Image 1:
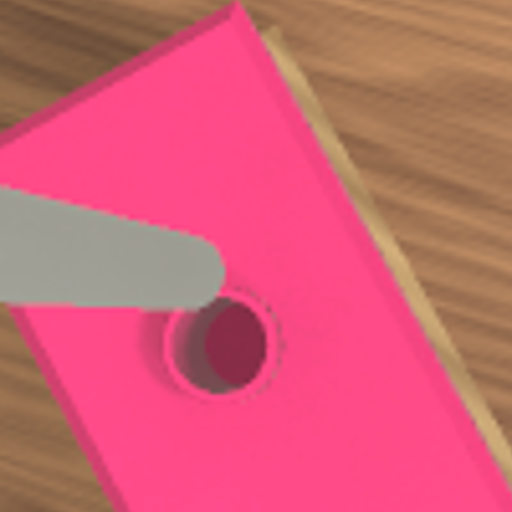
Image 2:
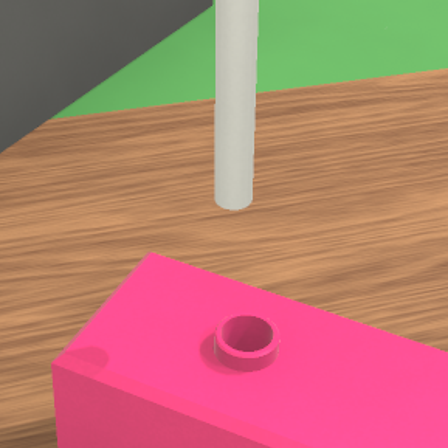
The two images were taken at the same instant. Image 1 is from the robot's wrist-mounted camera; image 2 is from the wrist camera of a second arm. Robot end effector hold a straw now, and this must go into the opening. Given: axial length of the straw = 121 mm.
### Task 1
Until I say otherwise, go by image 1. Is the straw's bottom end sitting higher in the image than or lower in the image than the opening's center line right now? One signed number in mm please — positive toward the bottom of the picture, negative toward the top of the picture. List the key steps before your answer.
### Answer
Tip at (187, 272), opening at (219, 345)
Gap along the axis ≈ 27.9 mm
Pushed straight in, it lands at (221, 281)
Its miss has a component of 63.3 px toward the top of the picture
Scale that way ≈ 9.65 px/mm
Offset = 63.3 / 9.65 = 6.6 mm
=> -6.6
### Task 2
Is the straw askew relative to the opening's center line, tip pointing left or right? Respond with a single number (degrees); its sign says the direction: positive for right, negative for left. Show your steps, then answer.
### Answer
Tip at (187, 272)
50 mm back along its center line: (69, 255)
If it were straight, that would be at (94, 247)
The difference has a component of 25.4 px left
At about 14.54 px/mm, that's 25.4 / 14.54 = 1.7 mm
Its rear end leans asin(1.7 / 50) = 2° that way, so its tip points right
=> 2
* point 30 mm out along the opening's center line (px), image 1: (181, 345)
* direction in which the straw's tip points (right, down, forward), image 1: [0.19, 0.05, 0.98]
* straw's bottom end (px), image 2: (233, 198)
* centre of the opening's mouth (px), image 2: (247, 333)
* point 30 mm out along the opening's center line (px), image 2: (254, 207)
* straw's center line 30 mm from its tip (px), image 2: (236, 53)
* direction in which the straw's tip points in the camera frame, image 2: [-0.04, 0.79, 0.62]
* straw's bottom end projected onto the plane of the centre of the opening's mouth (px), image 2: (228, 313)
